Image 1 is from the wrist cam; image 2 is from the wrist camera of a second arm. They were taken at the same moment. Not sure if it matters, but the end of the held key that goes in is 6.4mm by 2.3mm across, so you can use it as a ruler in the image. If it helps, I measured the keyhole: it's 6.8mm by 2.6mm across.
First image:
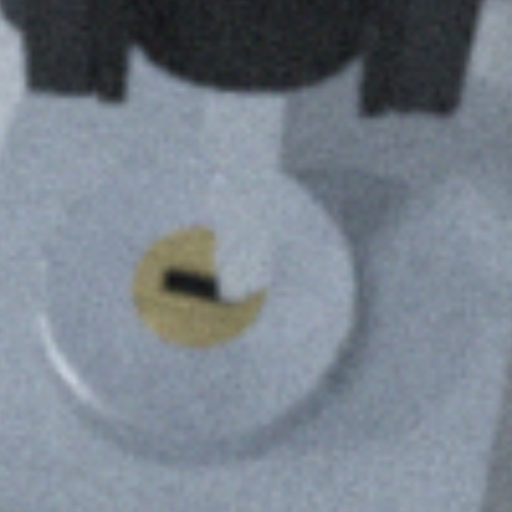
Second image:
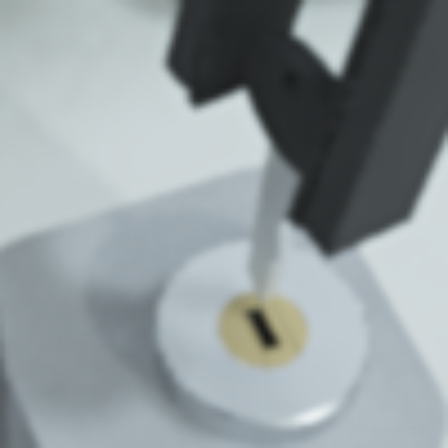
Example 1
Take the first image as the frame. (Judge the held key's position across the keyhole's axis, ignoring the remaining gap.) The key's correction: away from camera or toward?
Away from the camera.

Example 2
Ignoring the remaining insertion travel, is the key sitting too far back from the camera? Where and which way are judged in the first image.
No.

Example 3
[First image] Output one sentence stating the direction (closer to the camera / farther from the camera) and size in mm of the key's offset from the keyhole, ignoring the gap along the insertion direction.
The key is 2 mm closer to the camera.

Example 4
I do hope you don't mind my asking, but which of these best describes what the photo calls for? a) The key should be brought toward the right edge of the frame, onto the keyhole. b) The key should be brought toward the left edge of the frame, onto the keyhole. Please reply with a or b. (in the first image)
b

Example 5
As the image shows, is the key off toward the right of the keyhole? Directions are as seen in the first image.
Yes

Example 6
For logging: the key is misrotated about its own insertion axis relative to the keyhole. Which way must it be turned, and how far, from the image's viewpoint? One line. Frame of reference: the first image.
clockwise 11 degrees

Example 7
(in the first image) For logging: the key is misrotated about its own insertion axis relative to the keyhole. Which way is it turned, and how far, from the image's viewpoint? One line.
counterclockwise 11 degrees

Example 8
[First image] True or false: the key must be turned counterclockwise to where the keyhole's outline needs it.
False
